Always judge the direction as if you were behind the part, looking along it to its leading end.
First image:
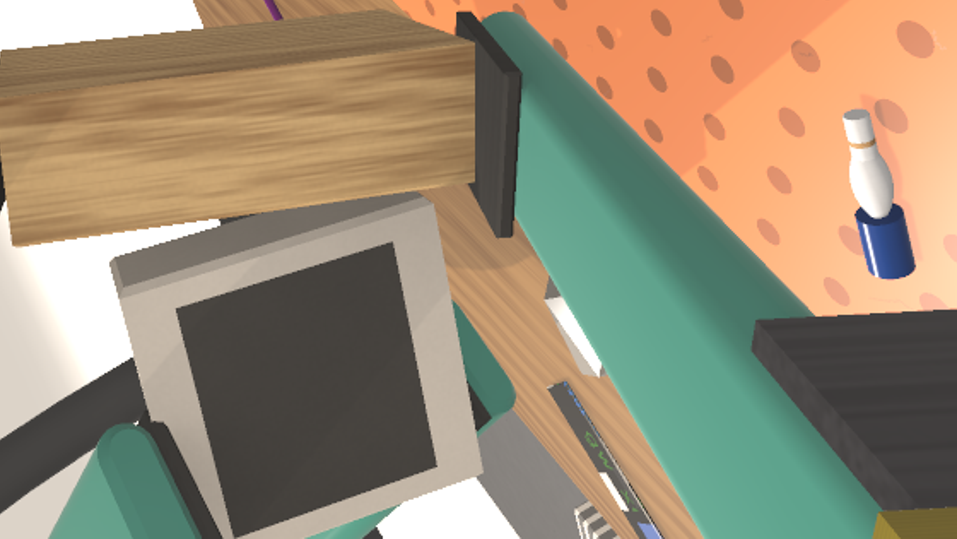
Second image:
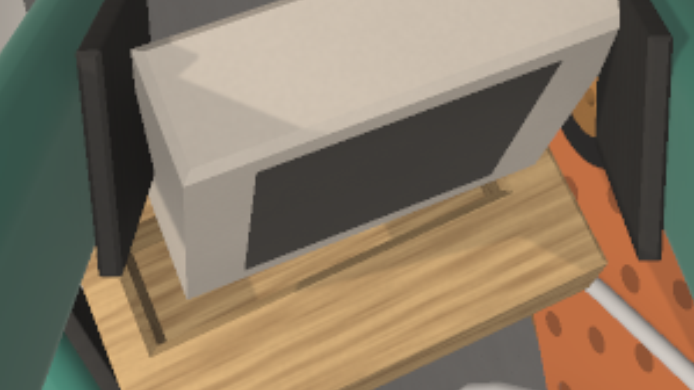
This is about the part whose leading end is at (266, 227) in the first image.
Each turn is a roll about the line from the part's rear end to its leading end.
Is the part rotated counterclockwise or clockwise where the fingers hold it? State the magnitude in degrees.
22° counterclockwise
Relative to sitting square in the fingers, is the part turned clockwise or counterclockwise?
Counterclockwise
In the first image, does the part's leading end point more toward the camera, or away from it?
Toward
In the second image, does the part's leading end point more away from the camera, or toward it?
Away
